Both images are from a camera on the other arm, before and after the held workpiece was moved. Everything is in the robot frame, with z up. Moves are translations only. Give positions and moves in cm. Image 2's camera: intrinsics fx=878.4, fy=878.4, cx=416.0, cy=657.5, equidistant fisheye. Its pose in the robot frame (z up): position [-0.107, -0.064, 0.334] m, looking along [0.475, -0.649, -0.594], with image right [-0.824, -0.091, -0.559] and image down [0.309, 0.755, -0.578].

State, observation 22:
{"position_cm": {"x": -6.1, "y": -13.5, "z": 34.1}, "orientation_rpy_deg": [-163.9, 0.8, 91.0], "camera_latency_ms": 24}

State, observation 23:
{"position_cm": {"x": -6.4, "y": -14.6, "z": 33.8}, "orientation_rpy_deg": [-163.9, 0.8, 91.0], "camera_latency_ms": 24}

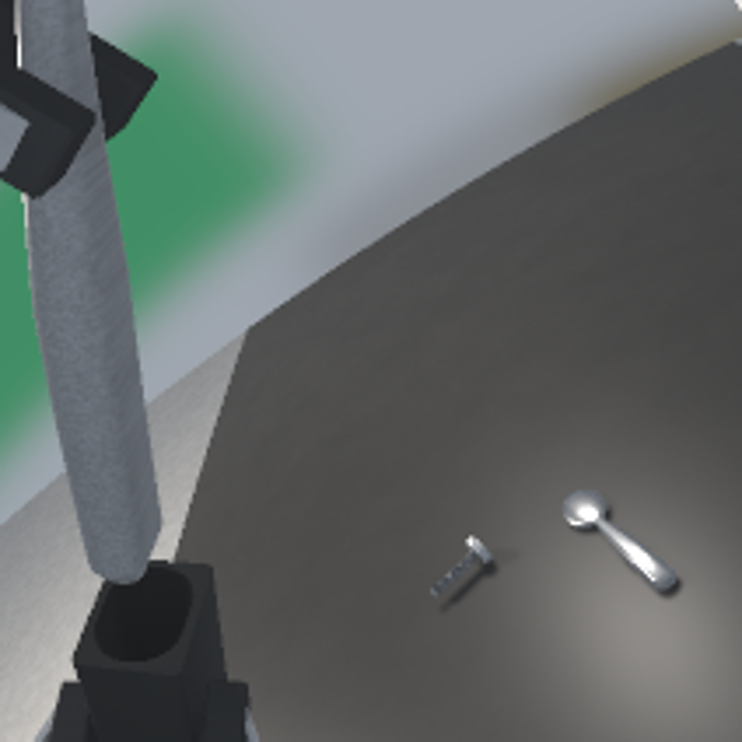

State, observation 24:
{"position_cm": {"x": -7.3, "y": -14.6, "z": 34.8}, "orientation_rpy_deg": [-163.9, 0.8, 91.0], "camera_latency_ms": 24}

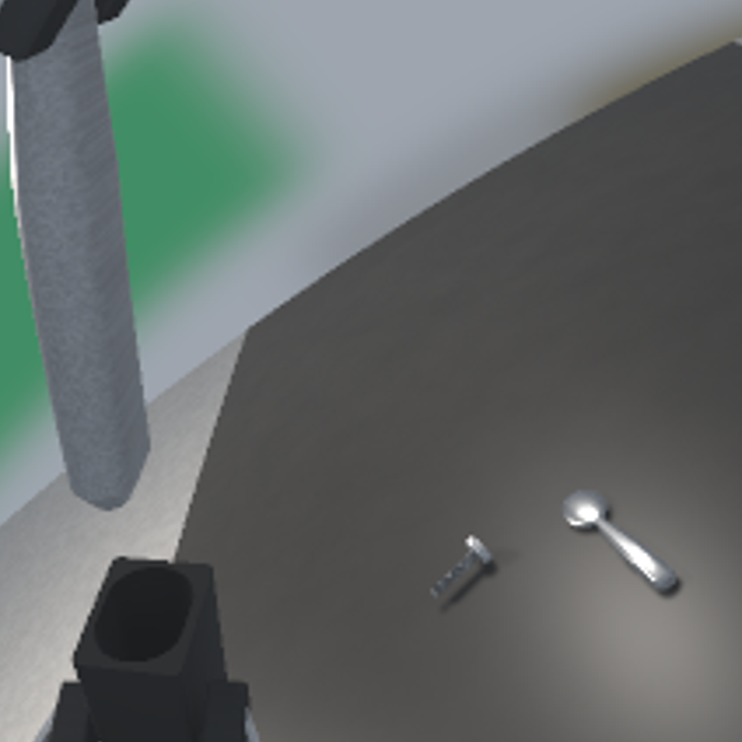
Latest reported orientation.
[-163.9, 0.8, 91.0]
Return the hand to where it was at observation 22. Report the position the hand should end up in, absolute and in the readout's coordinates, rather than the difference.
{"x": -6.1, "y": -13.5, "z": 34.1}
